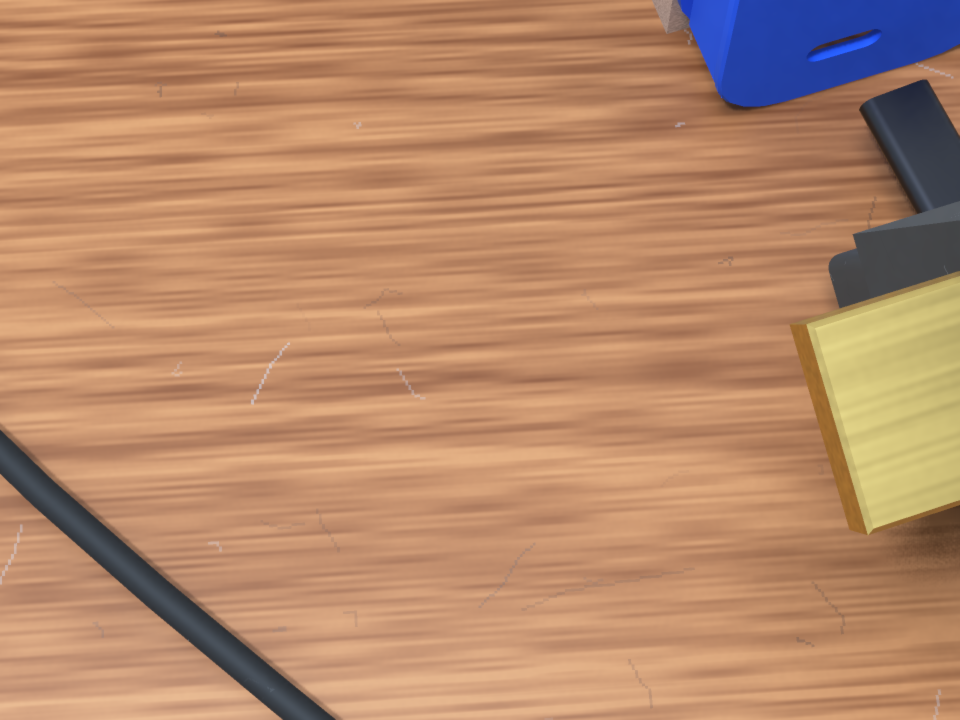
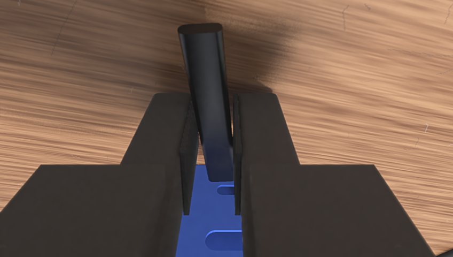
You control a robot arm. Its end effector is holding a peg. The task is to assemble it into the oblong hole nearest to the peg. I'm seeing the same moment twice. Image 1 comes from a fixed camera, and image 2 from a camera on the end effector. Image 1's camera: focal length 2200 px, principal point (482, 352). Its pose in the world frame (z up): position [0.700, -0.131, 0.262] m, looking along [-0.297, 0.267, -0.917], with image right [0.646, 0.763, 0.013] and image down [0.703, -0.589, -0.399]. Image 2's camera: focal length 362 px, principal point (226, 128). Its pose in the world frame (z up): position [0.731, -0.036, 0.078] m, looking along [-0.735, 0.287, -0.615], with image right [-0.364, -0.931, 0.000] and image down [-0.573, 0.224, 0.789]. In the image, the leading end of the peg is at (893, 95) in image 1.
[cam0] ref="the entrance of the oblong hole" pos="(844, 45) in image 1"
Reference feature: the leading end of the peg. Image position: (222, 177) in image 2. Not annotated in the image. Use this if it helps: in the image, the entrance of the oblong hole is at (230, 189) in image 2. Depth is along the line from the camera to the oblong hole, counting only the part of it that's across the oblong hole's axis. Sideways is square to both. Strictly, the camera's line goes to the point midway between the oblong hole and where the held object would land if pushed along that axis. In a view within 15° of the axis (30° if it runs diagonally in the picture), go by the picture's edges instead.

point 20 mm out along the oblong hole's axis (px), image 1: (904, 172)
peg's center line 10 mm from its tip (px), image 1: (928, 158)
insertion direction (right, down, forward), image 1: [-0.32, -0.87, 0.37]
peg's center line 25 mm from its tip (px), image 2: (215, 135)
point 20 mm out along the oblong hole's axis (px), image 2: (231, 161)
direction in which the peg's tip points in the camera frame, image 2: [0.07, 0.62, 0.79]
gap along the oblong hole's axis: 9.1 mm
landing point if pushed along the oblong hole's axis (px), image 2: (222, 189)
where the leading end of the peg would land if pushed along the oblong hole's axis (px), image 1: (866, 39)
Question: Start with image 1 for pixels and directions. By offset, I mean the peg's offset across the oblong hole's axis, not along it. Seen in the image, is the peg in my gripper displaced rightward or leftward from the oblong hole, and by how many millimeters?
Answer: Rightward, 3.0 mm
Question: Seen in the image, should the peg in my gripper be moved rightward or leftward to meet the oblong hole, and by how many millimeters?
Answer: Leftward, 3.0 mm
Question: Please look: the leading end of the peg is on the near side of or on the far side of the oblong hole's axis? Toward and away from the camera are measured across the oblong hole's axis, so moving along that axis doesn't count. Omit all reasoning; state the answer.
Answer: far side
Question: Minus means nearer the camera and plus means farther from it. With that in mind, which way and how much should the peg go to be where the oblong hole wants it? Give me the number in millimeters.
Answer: -1.3 mm
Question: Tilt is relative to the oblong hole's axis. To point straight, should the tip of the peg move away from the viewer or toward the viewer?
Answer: away
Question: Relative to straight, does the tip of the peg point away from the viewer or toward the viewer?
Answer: toward
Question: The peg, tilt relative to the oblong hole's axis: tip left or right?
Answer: left
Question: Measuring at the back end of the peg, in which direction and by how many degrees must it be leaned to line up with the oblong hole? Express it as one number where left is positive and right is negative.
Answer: +4°
